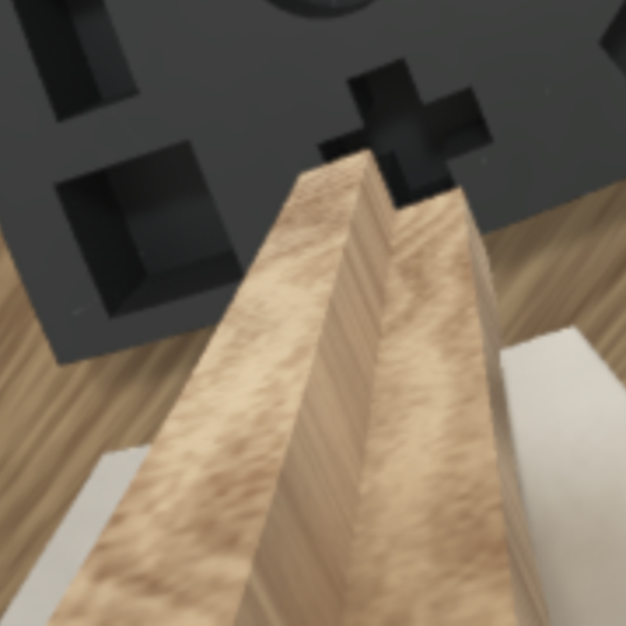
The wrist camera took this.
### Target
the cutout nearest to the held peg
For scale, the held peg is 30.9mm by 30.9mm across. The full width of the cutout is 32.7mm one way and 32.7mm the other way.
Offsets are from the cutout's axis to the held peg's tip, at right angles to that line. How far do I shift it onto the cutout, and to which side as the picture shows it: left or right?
2 mm to the right
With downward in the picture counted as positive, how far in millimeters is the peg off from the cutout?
+5 mm
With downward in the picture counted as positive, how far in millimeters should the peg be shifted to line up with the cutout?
-5 mm
